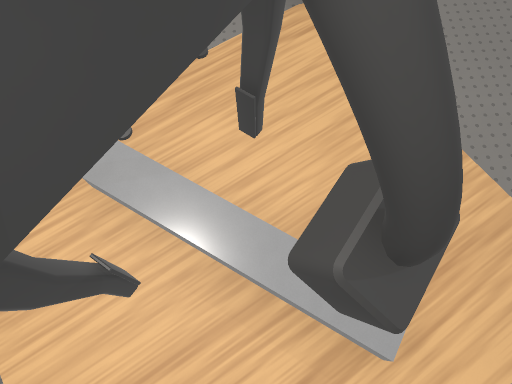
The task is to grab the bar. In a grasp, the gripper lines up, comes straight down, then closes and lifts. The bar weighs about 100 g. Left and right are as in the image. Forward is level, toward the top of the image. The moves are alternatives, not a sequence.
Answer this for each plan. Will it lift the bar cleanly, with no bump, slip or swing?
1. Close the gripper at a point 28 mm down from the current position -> Yes
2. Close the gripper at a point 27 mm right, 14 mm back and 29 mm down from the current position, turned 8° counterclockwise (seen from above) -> Yes
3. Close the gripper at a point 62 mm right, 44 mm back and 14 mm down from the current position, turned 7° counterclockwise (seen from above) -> No
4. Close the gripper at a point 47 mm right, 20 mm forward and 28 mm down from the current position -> No
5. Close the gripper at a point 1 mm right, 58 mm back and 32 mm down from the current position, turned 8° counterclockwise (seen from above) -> No
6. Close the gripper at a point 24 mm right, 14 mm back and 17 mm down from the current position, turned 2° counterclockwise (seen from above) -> No
